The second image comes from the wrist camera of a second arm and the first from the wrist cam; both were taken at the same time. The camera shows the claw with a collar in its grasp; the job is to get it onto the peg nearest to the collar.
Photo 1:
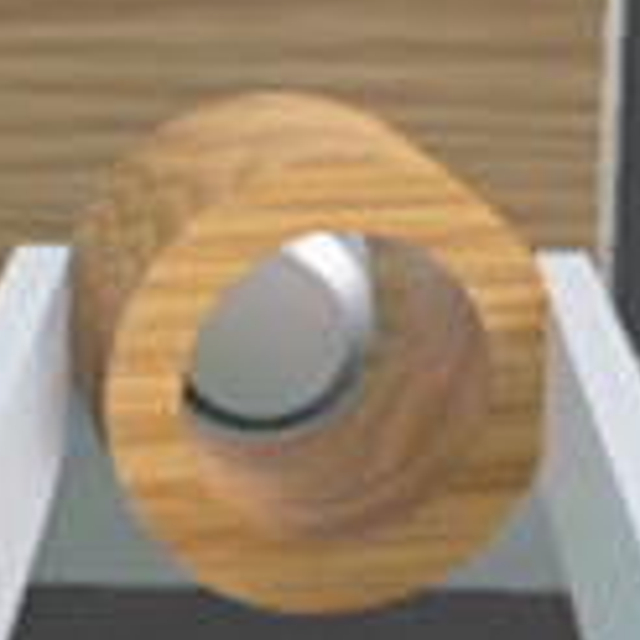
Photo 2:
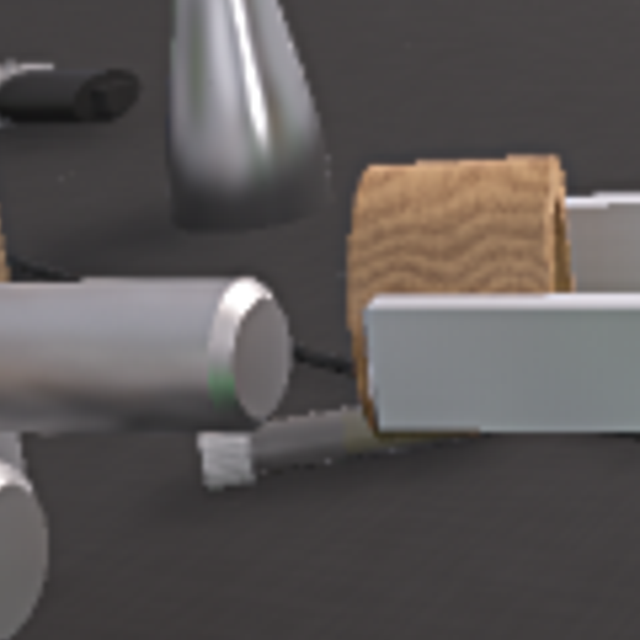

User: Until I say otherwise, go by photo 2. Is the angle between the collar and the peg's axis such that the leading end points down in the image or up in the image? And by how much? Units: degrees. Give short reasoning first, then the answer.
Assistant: Leading end at [376, 301]
20 mm back along its center line: [549, 291]
If it were straight, that would be at [540, 300]
The difference has a component of 9.9 px up in the image
At about 8.8 px/mm, that's 9.9 / 8.8 = 1.1 mm
Its tail end leans asin(1.1 / 20) = 3° that way, so its leading end points down in the image
Answer: down, 3°
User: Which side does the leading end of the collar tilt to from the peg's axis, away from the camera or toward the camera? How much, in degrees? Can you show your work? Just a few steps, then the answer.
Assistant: If it were straight, the collar would be seen about 65° from end-on
It's seen about 79° from end-on
Its tail end leans 79 - 65 = 14° away from the camera, so its leading end points toward the camera
Answer: toward, 14°
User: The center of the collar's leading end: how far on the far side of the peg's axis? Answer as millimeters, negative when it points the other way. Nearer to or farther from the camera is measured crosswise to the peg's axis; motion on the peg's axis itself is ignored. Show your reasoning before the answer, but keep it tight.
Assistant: Photo 2: leading end at [376, 301], peg at [262, 357]
Photo 1: leading end at [266, 300], peg at [260, 332]
Let g be the gap along the axis, d the offset away from photo 2's camera, and s the offset downward in photo 2
s ≈ -6.4 mm
In photo 2 it looks 12.5 mm out along the axis: 0.88 g + 0.47 d + 0.01 s = 12.5
In photo 1 it looks 0.3 mm across the axis (right is positive): 0.96 d - 0.29 s = 0.3
Solving: g = 15.1 mm, d = -1.6 mm
Answer: -1.6
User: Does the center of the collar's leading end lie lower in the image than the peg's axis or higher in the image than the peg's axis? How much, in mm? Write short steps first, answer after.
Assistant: Leading end at [376, 301], peg at [262, 357]
Gap along the axis ≈ 15.0 mm
Pushed straight on, it lands at [257, 302]
Its miss has a component of 54.8 px up in the image
Scale that way ≈ 8.6 px/mm
Offset = 54.8 / 8.6 = 6.4 mm
Answer: higher, 6.4 mm
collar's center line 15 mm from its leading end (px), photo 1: [315, 360]
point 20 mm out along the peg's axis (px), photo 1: [255, 405]
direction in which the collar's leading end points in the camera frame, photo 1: [-0.26, -0.20, 0.94]
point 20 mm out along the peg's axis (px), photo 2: [420, 357]
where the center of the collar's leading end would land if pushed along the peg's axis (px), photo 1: [270, 252]
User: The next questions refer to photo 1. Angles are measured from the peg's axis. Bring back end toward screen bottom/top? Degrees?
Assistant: Toward screen top, 2°
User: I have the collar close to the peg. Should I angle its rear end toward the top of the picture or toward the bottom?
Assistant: Top
